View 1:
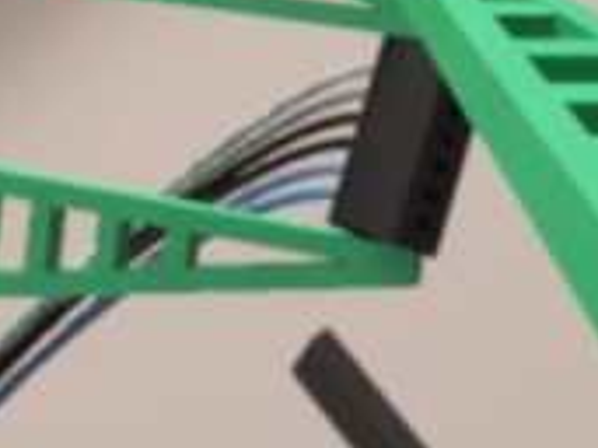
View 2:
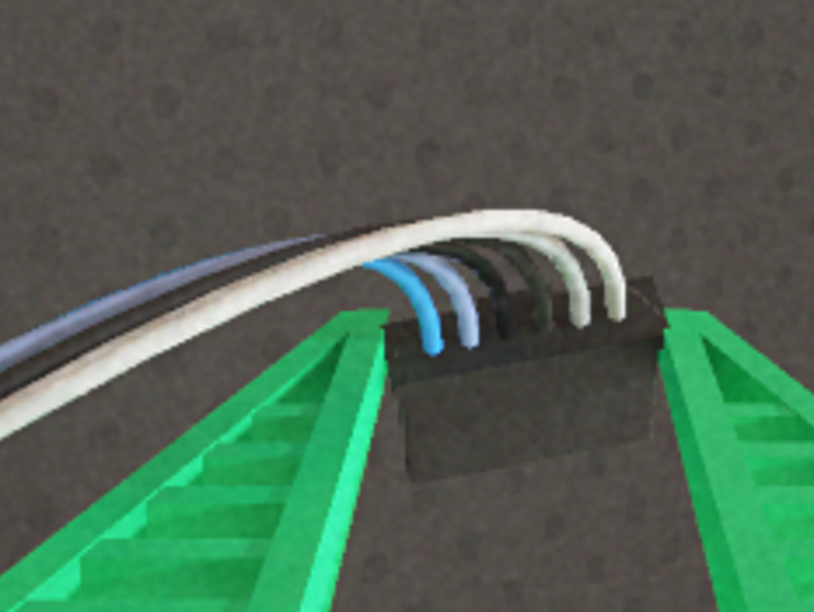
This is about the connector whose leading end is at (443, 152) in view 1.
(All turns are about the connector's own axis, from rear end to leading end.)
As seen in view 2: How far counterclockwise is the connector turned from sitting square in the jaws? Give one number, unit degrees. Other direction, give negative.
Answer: 12.7
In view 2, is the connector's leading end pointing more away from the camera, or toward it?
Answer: away
